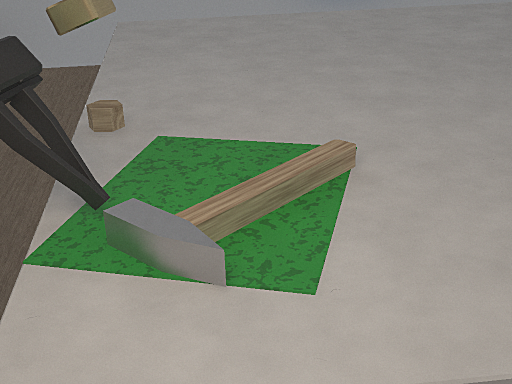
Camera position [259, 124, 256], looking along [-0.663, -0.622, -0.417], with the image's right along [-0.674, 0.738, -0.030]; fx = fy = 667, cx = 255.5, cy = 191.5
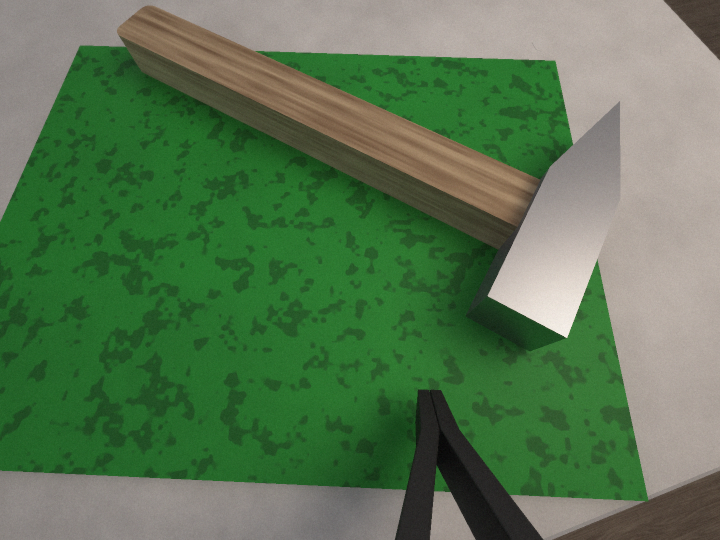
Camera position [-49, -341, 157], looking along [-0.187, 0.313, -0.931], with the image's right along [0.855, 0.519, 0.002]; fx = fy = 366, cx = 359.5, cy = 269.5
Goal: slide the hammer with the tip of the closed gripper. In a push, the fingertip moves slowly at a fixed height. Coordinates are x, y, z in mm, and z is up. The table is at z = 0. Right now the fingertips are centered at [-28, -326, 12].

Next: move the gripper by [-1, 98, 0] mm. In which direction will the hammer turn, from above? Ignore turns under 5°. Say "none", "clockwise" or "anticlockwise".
none

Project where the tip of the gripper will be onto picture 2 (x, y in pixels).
[525, 208]

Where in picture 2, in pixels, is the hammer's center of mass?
[519, 218]

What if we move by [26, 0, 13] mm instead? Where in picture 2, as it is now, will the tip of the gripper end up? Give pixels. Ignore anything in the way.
[506, 450]

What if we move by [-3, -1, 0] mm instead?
[419, 406]

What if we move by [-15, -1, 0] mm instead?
[391, 389]

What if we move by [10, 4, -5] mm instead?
[454, 413]

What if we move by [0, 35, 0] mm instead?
[467, 328]

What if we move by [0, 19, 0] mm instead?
[450, 362]
